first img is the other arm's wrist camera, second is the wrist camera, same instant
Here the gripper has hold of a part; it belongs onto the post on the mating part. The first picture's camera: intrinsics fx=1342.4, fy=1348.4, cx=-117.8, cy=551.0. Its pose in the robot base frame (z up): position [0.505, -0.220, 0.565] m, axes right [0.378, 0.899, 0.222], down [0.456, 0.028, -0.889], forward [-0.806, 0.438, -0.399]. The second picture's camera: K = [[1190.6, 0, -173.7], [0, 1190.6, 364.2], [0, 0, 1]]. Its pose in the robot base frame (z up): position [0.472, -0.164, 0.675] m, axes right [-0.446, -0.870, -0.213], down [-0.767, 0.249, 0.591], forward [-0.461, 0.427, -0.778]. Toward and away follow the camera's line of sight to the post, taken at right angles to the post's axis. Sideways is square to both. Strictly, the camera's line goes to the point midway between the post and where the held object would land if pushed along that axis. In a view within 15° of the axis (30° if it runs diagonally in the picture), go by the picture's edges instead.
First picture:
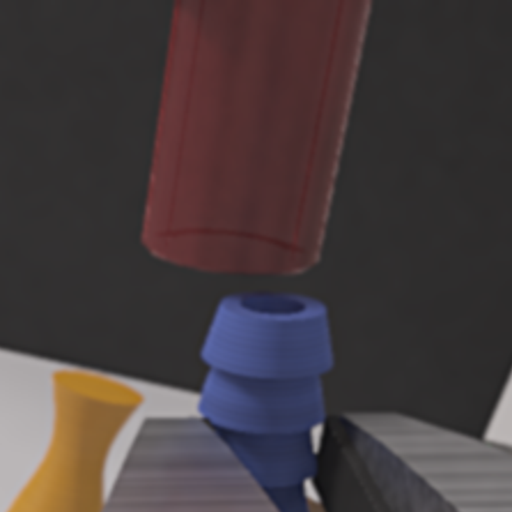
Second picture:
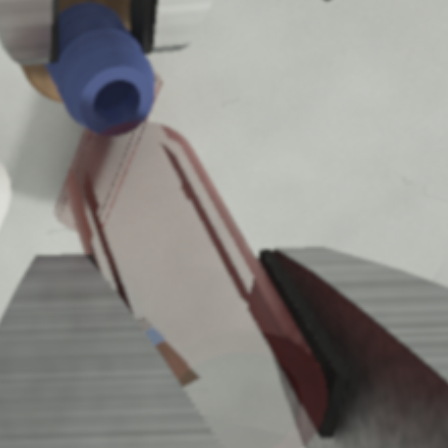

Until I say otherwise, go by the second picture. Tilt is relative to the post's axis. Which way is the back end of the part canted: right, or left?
It's canted left.

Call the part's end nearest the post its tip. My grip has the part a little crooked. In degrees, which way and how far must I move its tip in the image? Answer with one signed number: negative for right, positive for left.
2°

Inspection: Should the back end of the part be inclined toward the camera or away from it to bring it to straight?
The back end should be inclined 4° away from the camera.

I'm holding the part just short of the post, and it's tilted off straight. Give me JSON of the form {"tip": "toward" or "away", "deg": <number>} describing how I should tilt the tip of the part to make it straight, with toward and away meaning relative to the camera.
{"tip": "toward", "deg": 4}

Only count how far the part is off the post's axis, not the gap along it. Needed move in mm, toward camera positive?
9 mm

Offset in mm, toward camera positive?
-9 mm

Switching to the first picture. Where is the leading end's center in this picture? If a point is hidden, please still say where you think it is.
[228, 250]

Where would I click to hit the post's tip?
[273, 305]

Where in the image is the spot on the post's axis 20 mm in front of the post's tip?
[303, 50]

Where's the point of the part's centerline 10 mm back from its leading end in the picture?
[248, 135]

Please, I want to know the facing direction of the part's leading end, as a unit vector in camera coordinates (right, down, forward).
[-0.05, 0.88, 0.48]

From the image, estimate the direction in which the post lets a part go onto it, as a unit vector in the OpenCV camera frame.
[0.01, 0.90, 0.44]

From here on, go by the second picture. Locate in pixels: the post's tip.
[116, 102]

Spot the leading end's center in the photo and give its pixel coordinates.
[132, 183]

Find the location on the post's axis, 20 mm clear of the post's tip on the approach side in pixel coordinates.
[161, 178]

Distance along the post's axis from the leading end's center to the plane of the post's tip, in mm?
2 mm

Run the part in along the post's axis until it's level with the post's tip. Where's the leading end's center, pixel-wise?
[127, 174]

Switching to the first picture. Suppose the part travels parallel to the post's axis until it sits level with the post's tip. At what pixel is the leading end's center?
[226, 277]
